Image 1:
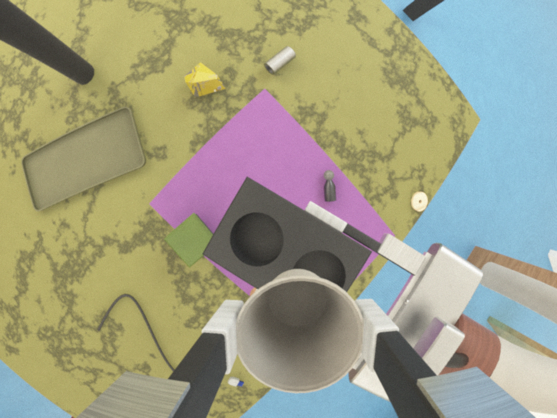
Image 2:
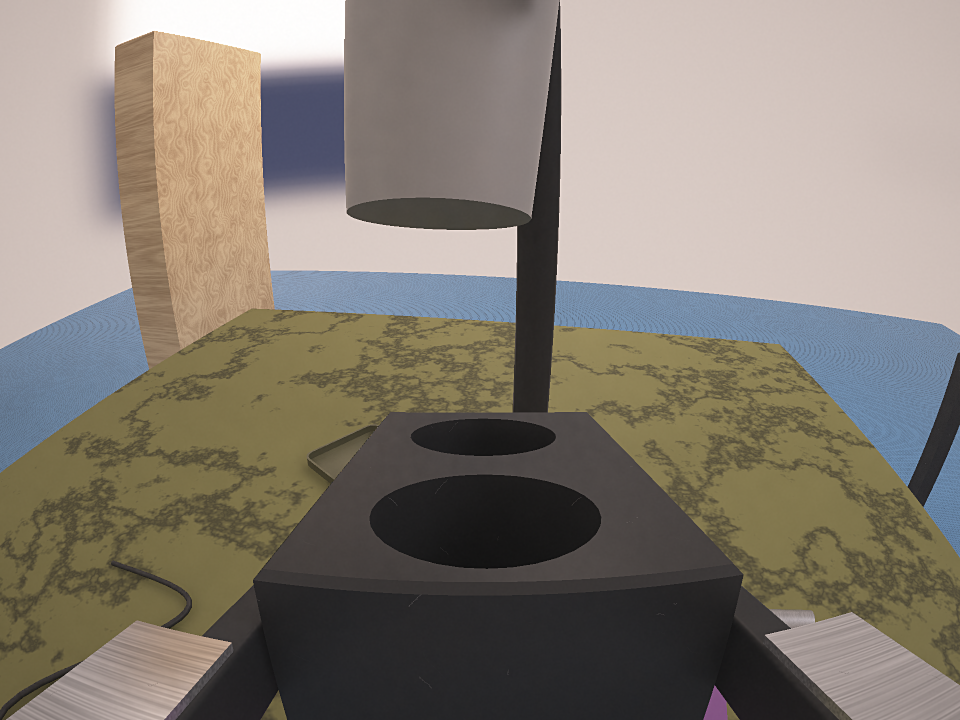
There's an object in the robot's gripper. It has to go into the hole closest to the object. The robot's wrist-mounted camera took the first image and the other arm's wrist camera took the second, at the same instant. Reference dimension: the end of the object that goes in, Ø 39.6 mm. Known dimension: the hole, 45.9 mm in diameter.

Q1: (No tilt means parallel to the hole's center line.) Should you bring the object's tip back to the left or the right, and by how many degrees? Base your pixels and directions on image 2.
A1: The right, 2.3°
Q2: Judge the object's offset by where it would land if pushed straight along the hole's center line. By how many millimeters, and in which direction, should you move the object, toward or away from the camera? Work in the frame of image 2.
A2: 14.8 mm toward the camera
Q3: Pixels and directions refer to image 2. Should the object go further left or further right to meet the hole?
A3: right
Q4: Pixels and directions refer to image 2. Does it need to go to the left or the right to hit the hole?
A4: right
